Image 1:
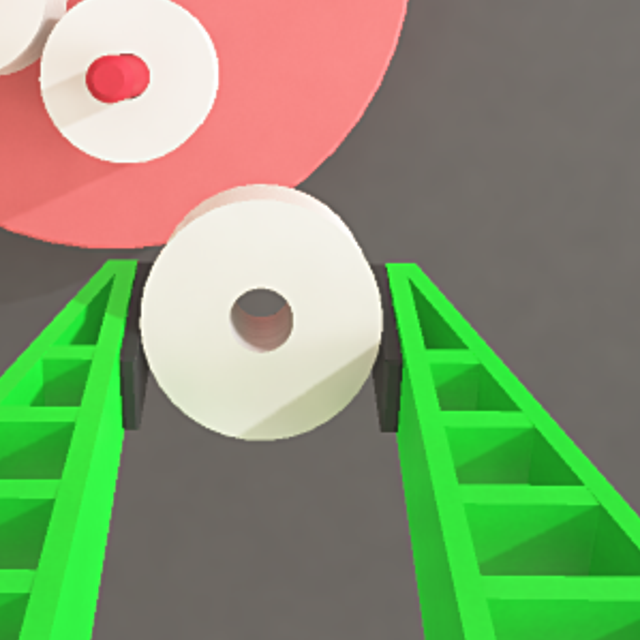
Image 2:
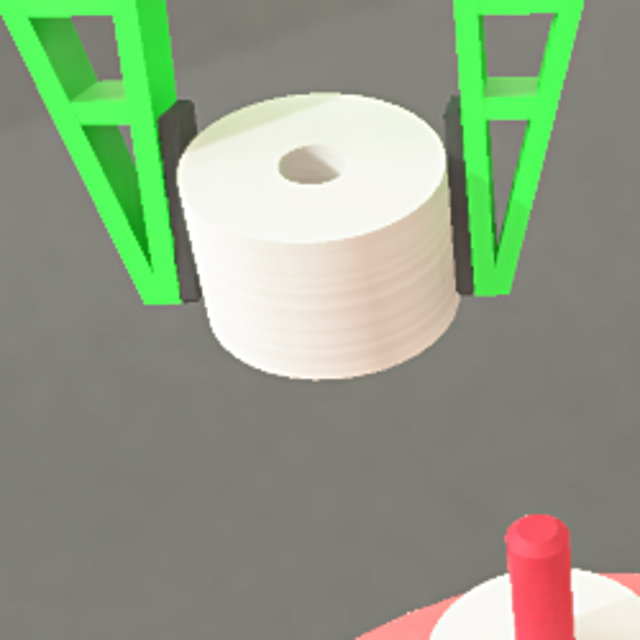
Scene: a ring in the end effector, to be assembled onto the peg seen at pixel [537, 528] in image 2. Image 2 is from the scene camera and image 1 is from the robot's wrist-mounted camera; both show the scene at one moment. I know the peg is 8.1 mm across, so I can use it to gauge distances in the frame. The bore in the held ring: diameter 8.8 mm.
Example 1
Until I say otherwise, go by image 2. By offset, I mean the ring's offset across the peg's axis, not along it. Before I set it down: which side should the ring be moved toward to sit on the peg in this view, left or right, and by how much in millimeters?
Right, 22.1 millimeters
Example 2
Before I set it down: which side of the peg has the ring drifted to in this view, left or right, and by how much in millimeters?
Left, 22.1 millimeters
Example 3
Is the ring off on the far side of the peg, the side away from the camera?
Yes
